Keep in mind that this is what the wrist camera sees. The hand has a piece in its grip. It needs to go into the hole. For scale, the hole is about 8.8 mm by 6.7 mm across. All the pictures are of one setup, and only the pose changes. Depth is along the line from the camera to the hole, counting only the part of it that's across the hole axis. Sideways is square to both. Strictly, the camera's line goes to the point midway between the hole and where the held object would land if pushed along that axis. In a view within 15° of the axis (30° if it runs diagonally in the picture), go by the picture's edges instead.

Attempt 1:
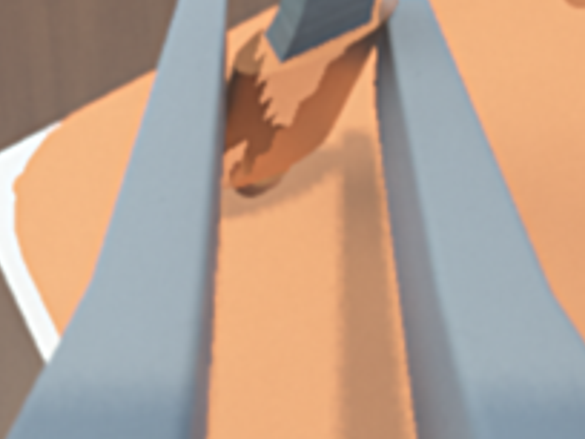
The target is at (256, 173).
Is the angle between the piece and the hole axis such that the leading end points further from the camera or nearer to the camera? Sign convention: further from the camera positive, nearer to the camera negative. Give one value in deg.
0
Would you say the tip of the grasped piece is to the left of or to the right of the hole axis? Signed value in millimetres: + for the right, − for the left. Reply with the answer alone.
1.3
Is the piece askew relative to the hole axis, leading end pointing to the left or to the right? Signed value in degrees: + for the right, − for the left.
-6
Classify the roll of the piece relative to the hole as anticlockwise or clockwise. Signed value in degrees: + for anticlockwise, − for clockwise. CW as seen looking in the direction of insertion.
-2
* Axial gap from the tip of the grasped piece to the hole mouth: 11.3 mm

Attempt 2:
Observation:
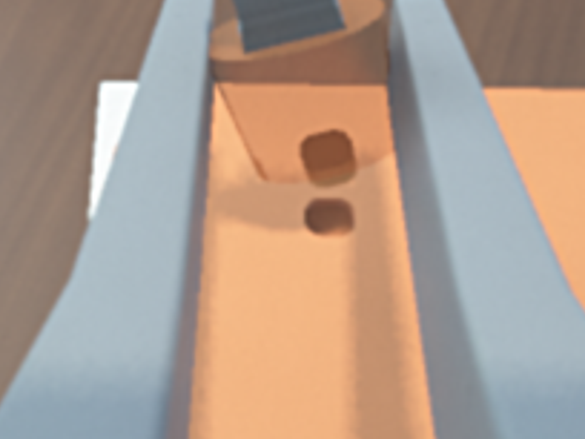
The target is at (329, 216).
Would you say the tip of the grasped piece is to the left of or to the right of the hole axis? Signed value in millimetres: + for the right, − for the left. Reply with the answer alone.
-1.3
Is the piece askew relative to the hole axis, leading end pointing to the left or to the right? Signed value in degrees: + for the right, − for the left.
8
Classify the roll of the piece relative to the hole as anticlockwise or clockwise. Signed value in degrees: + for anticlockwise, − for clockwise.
12
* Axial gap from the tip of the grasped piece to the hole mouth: 25.8 mm

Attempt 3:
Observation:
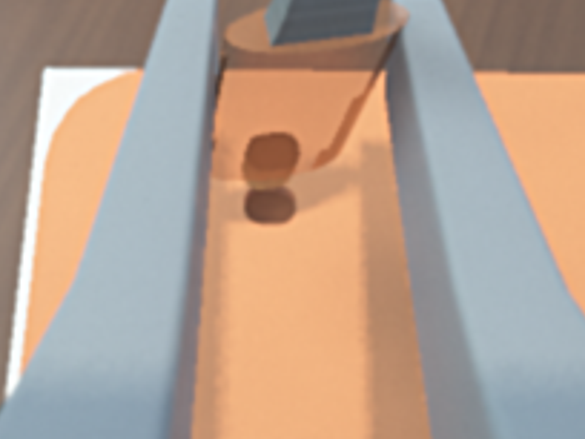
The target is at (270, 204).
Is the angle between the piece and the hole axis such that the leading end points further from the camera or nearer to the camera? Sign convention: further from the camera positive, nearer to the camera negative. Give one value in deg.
-1
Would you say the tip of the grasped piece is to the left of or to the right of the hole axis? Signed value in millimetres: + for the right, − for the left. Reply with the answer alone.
-0.4
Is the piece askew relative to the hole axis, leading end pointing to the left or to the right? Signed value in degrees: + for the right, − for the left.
-7
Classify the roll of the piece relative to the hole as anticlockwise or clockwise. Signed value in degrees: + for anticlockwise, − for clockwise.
12
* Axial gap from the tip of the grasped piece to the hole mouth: 18.9 mm

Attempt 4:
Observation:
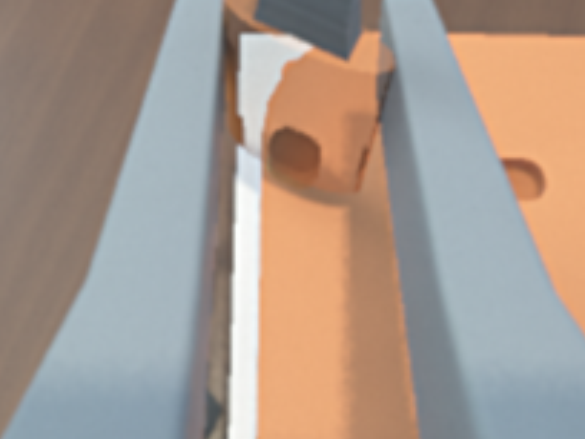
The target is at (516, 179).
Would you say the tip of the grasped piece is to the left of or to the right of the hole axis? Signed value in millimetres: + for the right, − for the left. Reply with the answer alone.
-31.0
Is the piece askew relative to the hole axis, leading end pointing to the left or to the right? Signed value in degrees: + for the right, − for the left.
0
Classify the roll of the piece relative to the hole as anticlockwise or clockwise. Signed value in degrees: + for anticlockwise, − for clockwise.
-25
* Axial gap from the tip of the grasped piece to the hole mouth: 2.6 mm

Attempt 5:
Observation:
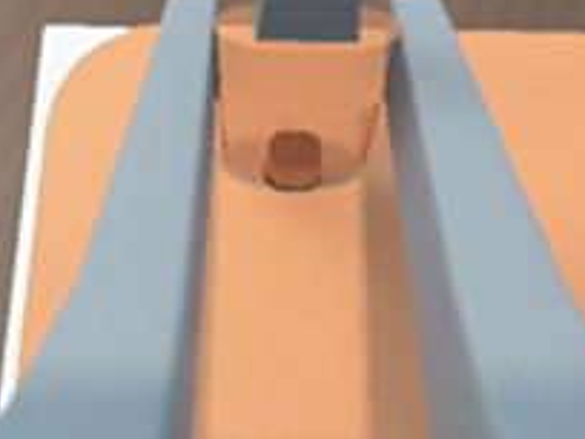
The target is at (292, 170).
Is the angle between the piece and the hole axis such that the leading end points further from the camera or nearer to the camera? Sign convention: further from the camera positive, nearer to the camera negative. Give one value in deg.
0
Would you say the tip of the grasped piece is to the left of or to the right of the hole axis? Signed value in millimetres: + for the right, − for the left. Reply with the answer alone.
0.0
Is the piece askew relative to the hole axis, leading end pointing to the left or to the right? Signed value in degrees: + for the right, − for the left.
0
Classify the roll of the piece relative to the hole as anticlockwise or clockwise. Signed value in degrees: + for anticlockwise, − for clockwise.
0
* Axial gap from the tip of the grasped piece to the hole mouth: 1.2 mm

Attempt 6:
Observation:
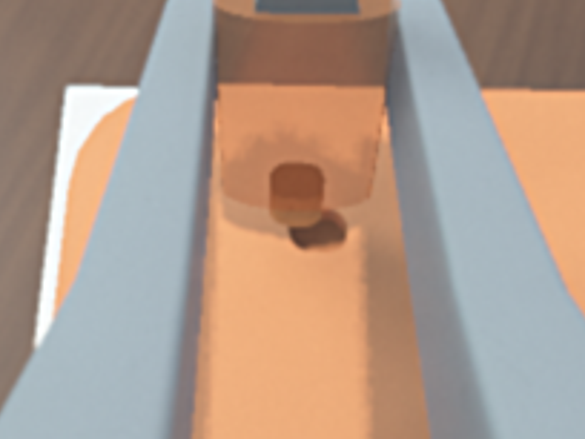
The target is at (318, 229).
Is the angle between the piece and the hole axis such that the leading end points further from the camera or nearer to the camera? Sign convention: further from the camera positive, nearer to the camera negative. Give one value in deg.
-7
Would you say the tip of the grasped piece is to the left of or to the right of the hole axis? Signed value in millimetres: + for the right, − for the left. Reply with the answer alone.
-3.6
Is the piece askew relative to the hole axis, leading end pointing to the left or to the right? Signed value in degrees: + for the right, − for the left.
1
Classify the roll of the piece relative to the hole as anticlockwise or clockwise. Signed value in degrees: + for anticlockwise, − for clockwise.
0
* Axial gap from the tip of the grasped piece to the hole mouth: 5.9 mm

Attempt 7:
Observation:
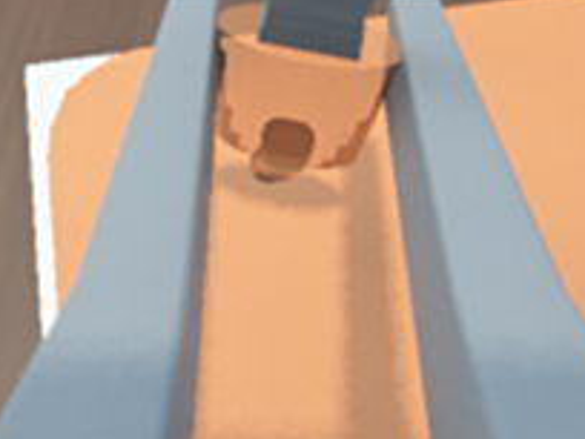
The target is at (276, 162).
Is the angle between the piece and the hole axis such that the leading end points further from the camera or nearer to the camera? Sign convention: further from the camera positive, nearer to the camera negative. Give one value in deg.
2
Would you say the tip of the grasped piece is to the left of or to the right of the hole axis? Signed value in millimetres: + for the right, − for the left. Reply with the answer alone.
1.2
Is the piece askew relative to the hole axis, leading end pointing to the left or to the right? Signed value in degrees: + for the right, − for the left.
-1
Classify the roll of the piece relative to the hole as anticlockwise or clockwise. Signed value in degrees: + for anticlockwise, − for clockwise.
-19
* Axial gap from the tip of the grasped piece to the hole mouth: 19.7 mm

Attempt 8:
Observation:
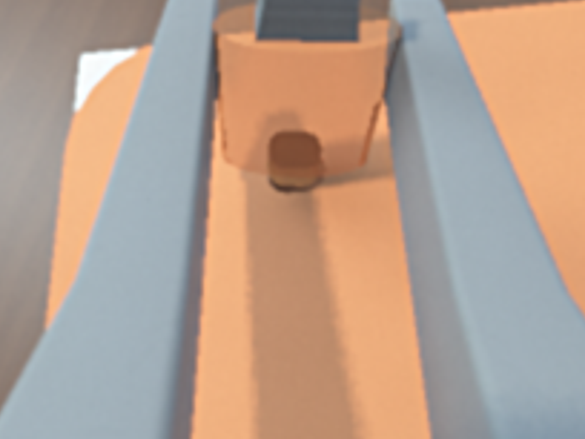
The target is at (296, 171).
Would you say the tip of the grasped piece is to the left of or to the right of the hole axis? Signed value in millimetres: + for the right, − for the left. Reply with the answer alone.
-0.2
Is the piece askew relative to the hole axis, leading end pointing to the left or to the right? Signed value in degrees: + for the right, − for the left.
-15
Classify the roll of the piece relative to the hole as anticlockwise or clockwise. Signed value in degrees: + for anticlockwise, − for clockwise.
0
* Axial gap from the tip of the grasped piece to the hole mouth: 1.1 mm
